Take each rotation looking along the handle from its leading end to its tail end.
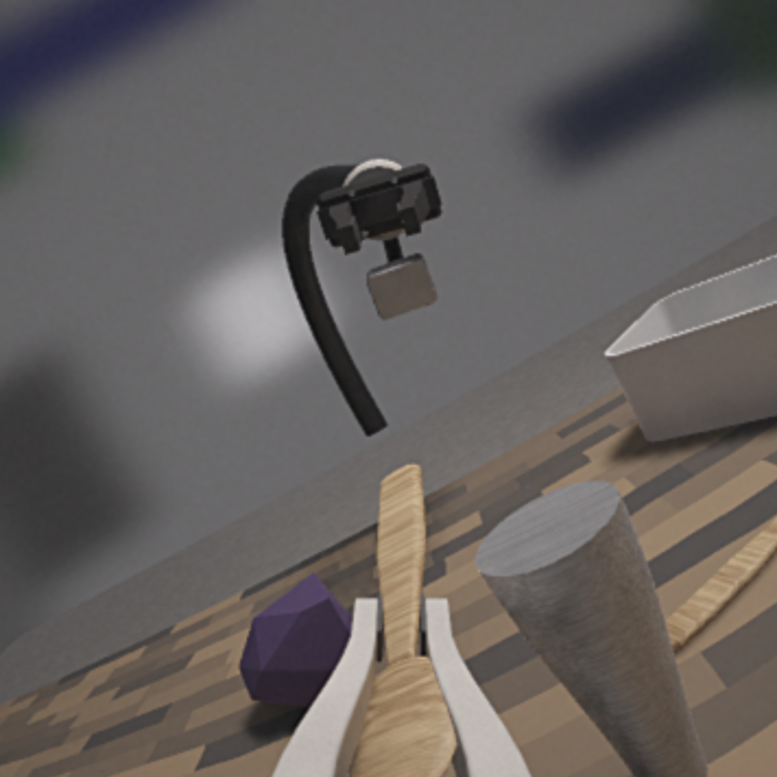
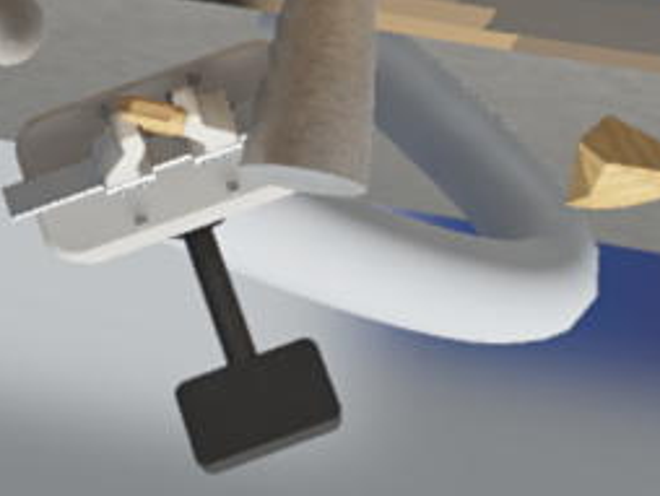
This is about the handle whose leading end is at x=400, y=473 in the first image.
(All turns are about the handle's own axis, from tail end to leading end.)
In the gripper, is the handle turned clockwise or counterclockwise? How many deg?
clockwise, 31.8°
